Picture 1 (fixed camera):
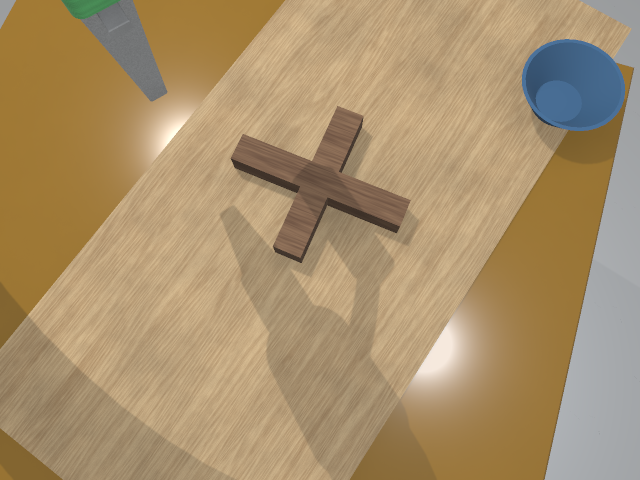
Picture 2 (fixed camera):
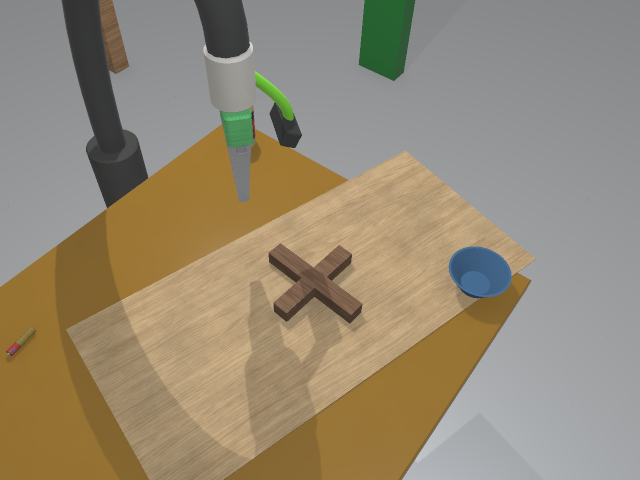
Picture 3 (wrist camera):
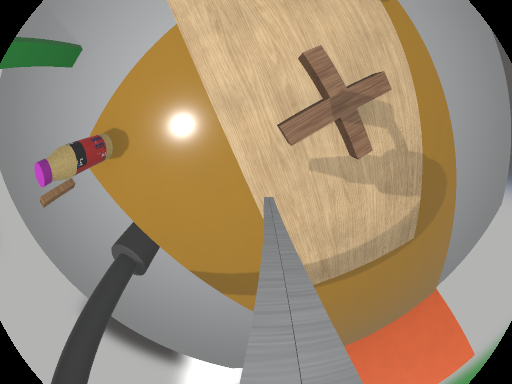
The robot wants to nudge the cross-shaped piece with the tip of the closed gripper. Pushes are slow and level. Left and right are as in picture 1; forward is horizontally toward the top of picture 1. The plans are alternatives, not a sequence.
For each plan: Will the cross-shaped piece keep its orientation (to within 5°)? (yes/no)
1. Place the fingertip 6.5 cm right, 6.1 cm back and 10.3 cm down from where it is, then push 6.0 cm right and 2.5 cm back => no
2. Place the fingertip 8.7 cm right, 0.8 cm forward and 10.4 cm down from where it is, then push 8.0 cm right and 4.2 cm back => no
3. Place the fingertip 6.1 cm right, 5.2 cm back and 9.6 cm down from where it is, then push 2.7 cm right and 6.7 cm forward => no
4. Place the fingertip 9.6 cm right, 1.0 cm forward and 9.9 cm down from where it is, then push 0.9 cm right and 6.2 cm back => no
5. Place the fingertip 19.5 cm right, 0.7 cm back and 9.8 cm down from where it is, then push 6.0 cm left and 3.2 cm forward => no
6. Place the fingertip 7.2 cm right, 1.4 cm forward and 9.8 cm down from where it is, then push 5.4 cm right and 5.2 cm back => yes
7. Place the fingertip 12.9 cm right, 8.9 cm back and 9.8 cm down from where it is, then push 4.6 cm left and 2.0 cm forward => no
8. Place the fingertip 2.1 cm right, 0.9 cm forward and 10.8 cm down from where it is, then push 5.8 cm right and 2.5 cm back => yes
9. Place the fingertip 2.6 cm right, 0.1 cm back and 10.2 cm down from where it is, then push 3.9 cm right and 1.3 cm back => yes
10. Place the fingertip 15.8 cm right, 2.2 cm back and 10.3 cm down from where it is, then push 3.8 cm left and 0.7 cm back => yes
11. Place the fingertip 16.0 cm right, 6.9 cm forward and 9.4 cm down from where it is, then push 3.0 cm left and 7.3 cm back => yes
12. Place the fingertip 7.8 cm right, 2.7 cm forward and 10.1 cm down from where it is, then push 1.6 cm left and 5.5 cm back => no
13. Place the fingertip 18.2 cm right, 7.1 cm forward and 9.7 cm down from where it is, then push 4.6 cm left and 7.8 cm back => yes
